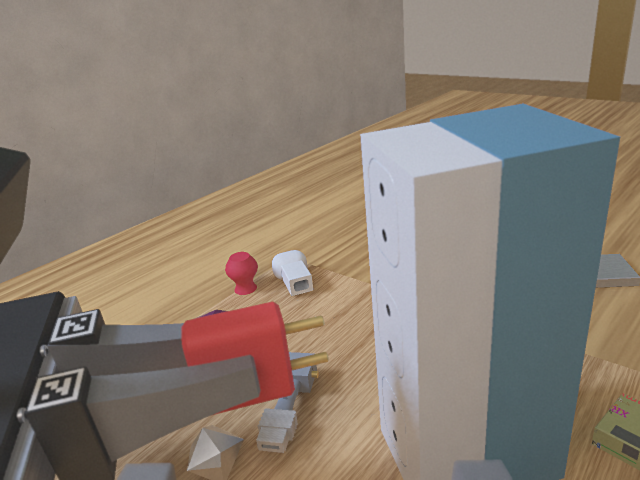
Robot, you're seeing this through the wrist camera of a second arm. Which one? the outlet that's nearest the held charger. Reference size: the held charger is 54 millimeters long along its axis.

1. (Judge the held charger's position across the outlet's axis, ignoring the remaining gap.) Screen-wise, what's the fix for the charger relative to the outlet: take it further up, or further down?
Take it further down on the screen.
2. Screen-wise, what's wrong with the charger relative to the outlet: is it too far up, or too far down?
It's too far up on the screen.
